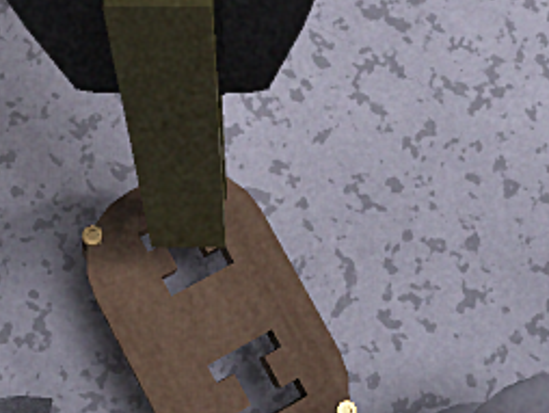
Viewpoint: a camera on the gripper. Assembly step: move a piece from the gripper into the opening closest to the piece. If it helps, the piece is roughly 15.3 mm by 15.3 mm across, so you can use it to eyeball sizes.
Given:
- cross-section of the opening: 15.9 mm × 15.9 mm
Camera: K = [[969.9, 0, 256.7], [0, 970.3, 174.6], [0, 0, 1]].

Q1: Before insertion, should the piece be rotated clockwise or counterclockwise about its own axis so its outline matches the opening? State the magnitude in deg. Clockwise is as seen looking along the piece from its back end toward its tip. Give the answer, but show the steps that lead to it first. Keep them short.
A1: Across its tip, its midline runs from (153, 215) to (226, 215)
Matched to the opening, that would run from (157, 231) to (221, 199)
So it's rolled about 31° clockwise
=> 31° counterclockwise

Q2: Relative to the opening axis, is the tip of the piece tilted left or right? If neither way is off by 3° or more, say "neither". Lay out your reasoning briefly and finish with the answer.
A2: Tip at (189, 215)
50 mm back along its center line: (172, 69)
If it were straight, that would be at (218, 152)
The difference has a component of 45.9 px left
At about 6.11 px/mm, that's 45.9 / 6.11 = 7.5 mm
Its back end leans asin(7.5 / 50) = 9° that way, so its tip points right
=> right

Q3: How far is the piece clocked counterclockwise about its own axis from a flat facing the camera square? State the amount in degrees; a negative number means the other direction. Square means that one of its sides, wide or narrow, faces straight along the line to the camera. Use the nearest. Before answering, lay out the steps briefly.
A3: Across its tip, its midline runs from (153, 215) to (226, 215)
Square to the camera, that would run from (153, 220) to (225, 211)
So it's rolled about 8° clockwise
=> -8

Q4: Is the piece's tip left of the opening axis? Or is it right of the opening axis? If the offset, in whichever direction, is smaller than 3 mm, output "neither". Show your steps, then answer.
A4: Tip at (189, 215), opening at (186, 247)
Gap along the axis ≈ 13.3 mm
Pushed straight in, it lands at (184, 227)
Its miss has a component of 2.2 px left
Scale that way ≈ 4.48 px/mm
Offset = 2.2 / 4.48 = 0.5 mm
=> neither

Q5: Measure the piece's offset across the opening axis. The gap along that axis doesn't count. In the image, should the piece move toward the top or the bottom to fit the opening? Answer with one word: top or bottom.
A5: bottom

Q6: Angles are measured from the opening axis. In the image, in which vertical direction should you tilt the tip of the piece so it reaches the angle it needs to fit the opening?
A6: Up

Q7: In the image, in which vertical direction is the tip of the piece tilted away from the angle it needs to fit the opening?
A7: Down

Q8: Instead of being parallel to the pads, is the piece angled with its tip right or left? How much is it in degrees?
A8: 0°
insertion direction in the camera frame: [-0.16, 0.24, 0.96]
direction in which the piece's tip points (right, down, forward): [0.00, 0.52, 0.85]
